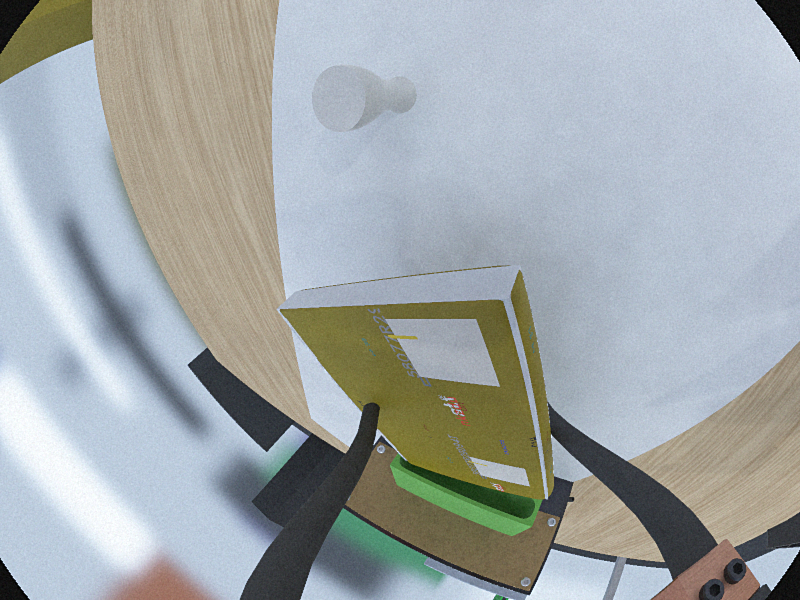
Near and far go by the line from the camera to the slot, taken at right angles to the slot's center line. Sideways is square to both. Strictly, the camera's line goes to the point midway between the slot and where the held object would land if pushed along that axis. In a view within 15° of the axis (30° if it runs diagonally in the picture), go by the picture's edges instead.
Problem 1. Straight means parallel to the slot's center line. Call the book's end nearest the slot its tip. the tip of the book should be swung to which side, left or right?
left
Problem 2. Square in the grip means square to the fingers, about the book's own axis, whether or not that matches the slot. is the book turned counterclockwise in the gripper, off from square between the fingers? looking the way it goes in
no
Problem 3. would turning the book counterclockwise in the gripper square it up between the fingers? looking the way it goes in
yes
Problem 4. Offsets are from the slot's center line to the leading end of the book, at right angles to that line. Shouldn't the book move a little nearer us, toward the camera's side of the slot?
Yes
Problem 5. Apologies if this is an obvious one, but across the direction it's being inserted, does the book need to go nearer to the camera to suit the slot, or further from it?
nearer
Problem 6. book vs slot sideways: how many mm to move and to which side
1 mm, left
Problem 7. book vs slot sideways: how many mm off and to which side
1 mm, right
